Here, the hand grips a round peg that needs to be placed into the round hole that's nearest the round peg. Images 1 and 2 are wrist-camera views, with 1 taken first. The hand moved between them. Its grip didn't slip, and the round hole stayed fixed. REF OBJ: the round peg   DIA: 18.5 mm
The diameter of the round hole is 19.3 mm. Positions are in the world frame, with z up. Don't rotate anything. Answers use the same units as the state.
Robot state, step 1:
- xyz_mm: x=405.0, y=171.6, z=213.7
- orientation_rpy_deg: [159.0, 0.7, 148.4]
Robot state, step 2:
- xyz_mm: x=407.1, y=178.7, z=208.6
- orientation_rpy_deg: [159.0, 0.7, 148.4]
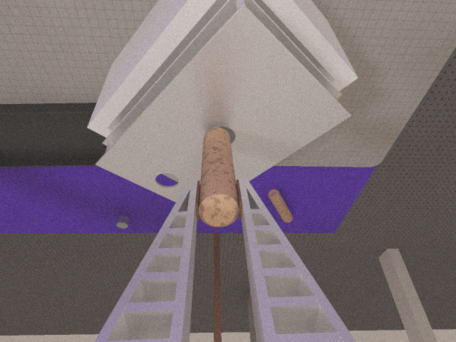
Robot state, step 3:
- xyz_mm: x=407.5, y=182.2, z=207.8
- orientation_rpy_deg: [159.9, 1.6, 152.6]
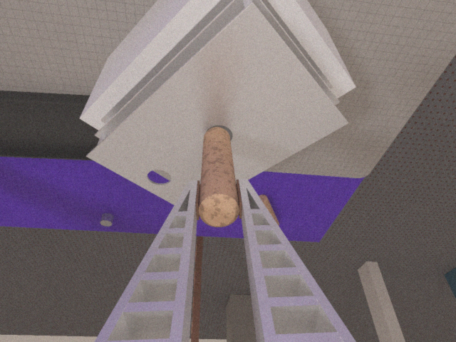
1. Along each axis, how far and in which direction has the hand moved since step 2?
x=0.4, y=3.5, z=-0.8

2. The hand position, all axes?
x=407.5, y=182.2, z=207.8
